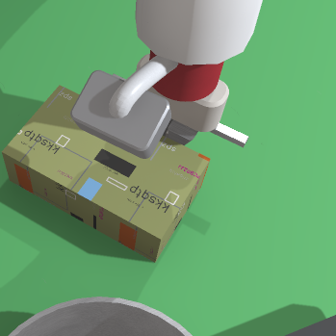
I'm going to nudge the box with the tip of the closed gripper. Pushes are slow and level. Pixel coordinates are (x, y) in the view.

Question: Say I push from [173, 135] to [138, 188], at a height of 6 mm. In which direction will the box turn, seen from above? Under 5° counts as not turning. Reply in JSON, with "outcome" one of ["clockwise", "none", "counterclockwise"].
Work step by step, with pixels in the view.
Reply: In the view, it goes mostly down.
The center of mass is at [105, 170]. Projected to the push's height, it's at [105, 180].
The push's line passes right of the center of mass.
Pushing down, right of the center of mass, turns it clockwise.
Answer: {"outcome": "clockwise"}
